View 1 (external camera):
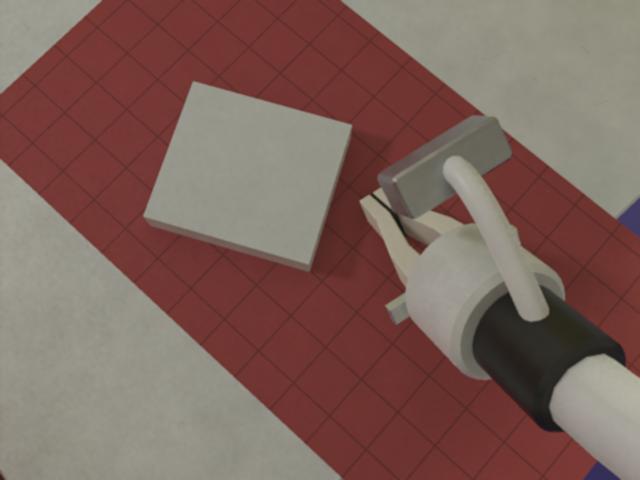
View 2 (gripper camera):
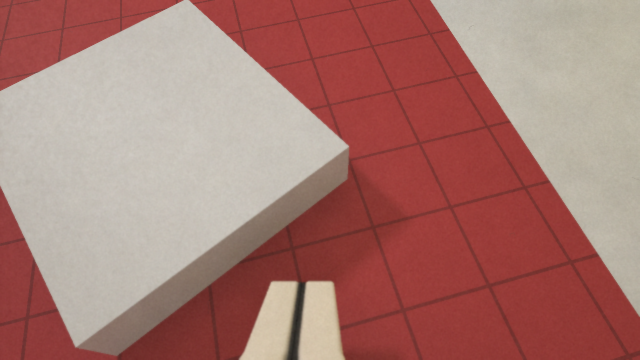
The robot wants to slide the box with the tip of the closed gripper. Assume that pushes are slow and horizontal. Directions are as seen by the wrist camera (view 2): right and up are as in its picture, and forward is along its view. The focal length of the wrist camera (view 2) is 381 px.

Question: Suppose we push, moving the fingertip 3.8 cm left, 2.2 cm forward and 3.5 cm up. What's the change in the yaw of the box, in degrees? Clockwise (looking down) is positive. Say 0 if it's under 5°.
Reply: 0

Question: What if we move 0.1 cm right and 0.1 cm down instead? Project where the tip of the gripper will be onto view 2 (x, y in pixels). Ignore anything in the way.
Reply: (305, 312)

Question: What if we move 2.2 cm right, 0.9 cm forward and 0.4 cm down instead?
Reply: (367, 311)

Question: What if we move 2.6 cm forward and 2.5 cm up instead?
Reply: (306, 221)

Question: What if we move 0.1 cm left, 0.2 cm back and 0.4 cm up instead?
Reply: (300, 296)

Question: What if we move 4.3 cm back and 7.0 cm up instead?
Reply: (293, 36)
